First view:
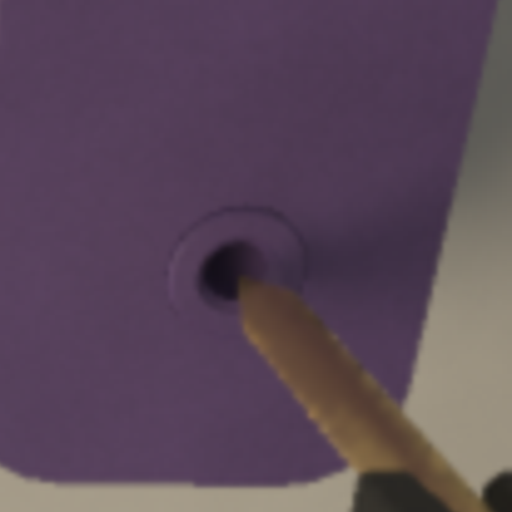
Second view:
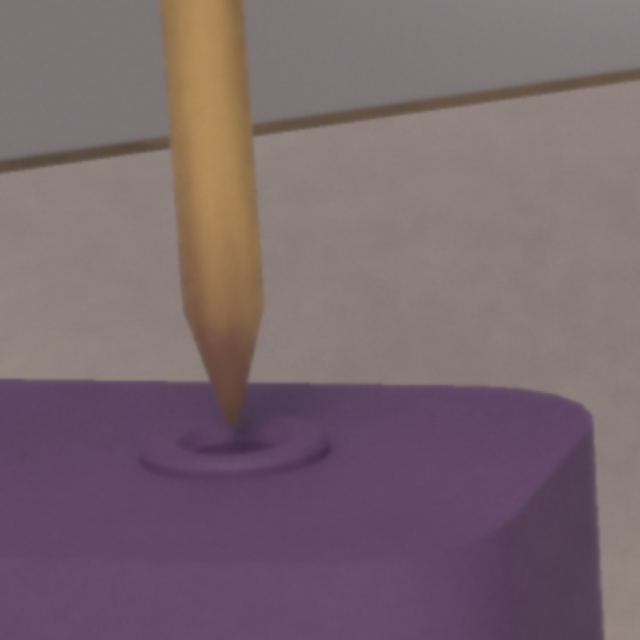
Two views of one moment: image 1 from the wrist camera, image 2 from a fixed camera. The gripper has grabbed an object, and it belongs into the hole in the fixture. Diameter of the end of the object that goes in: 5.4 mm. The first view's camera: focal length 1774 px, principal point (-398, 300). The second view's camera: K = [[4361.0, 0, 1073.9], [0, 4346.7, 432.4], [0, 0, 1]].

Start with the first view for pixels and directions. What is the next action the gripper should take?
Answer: It's lined up and straight, so push it straight in.
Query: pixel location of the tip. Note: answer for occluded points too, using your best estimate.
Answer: (242, 279)
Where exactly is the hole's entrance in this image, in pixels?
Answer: (239, 275)
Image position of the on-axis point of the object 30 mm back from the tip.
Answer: (376, 438)
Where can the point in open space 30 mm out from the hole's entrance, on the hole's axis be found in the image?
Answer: (372, 431)
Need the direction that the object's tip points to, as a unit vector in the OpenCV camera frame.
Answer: [0.00, -0.40, 0.91]
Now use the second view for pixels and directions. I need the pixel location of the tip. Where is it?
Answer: (232, 423)
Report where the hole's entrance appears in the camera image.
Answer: (234, 438)
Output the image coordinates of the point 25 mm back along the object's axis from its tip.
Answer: (205, 57)
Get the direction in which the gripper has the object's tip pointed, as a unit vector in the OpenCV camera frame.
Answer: [0.02, 0.96, 0.27]
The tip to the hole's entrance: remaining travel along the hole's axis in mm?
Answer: 1.1 mm
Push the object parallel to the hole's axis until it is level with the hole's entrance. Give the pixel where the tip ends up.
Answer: (233, 439)
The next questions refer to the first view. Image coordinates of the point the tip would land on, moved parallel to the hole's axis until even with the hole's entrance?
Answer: (238, 274)
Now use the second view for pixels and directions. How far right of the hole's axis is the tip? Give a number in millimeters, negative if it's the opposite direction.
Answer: -0.1
